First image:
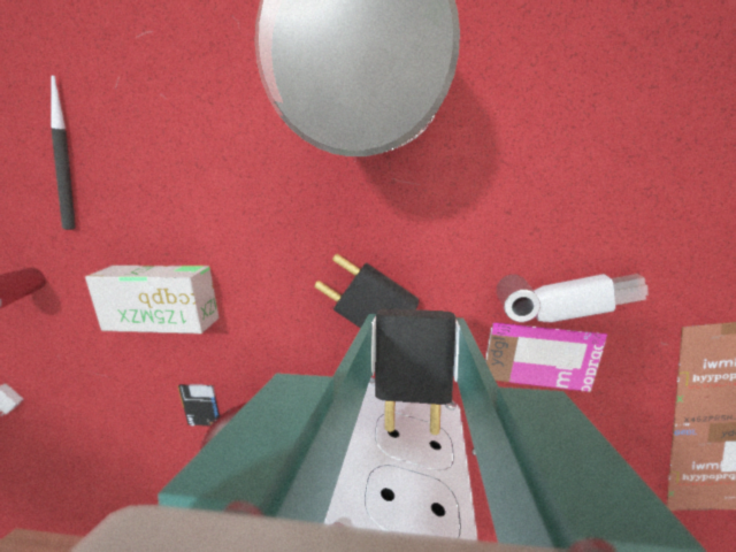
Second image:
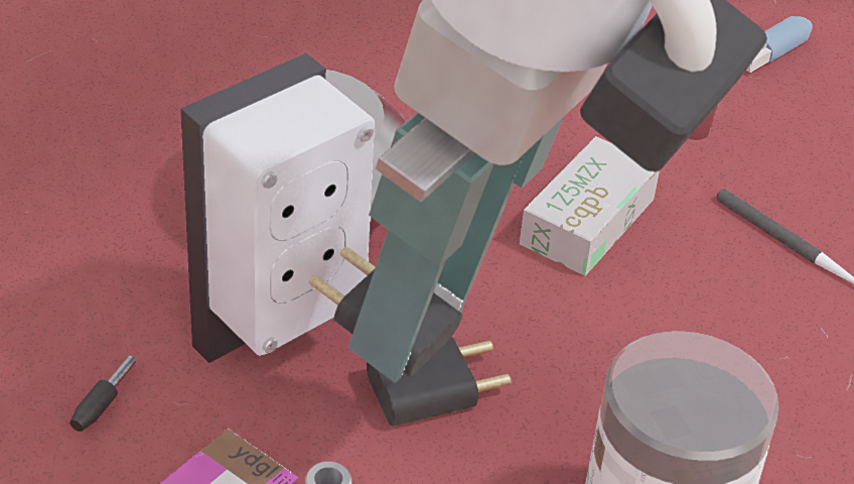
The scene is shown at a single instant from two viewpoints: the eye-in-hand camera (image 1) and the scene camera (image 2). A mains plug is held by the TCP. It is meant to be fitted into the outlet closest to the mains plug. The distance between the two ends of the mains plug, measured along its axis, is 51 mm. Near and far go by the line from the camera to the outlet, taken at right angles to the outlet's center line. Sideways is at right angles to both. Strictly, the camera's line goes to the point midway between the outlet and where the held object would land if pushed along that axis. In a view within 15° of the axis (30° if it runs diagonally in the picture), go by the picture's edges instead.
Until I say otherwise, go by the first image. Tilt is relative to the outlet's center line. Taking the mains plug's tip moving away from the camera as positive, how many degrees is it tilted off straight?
-9°
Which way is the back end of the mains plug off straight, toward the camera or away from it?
Away from the camera, by 9°.
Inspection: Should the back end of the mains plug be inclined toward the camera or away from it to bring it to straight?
The back end should be inclined 9° toward the camera.
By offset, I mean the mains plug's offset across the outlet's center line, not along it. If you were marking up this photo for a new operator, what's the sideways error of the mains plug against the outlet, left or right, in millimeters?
Left, 2.1 mm
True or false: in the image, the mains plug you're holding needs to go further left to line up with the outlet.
False
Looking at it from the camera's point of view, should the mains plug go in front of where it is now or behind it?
behind
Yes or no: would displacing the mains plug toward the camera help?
No
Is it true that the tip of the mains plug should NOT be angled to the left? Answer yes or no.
no
